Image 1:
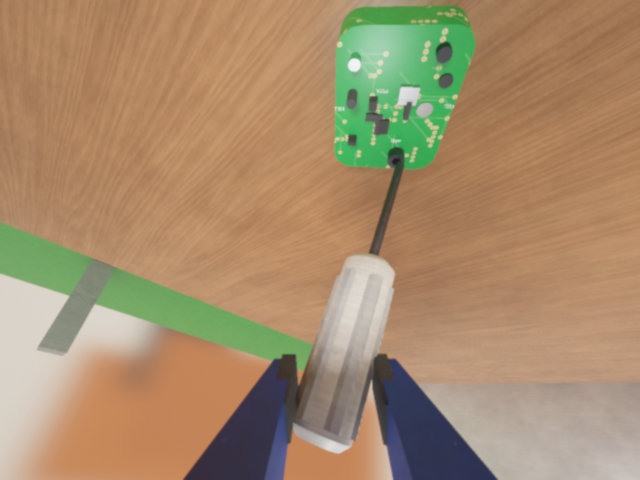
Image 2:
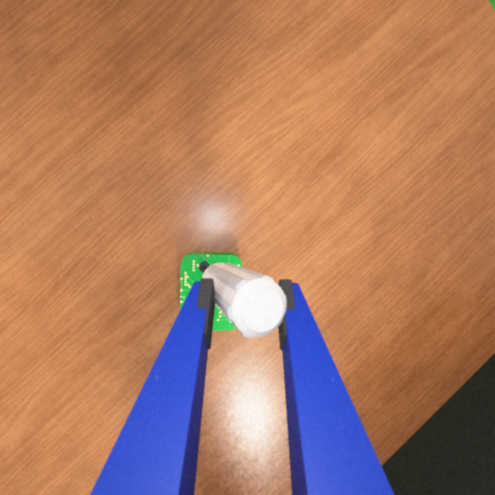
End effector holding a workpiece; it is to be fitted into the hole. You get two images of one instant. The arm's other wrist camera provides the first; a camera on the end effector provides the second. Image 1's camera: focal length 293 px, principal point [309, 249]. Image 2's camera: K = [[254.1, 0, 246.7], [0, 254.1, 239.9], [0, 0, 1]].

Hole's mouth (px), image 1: [396, 161]
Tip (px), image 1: [400, 163]
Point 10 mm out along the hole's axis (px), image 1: [396, 175]
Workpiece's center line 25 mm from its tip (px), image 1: [389, 201]
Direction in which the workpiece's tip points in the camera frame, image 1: [0.35, -0.84, 0.42]
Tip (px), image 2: [201, 268]
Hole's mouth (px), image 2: [204, 267]
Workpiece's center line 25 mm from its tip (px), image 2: [207, 272]
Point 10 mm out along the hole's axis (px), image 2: [203, 270]
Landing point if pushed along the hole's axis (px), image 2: [201, 268]
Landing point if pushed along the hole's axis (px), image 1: [400, 161]

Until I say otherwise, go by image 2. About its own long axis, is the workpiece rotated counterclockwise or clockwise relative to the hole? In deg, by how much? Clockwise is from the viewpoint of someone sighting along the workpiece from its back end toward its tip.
Can't tell exactly from this view: probably between 17 degrees clockwise and 18 degrees counterclockwise. A closer look or another angle would help.

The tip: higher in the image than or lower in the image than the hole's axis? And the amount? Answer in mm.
0.3 mm lower

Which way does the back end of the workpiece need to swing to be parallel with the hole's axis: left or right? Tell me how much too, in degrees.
12 degrees left

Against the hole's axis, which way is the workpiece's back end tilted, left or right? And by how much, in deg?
12 degrees right

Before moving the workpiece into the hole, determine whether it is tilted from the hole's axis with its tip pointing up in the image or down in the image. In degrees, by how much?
4 degrees down

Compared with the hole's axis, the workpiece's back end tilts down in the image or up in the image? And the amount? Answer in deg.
4 degrees up

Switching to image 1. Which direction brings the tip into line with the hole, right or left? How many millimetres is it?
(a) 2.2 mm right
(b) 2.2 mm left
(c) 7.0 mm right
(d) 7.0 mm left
b

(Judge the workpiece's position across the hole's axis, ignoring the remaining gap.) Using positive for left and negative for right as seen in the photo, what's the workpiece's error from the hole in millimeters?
-2.2 mm
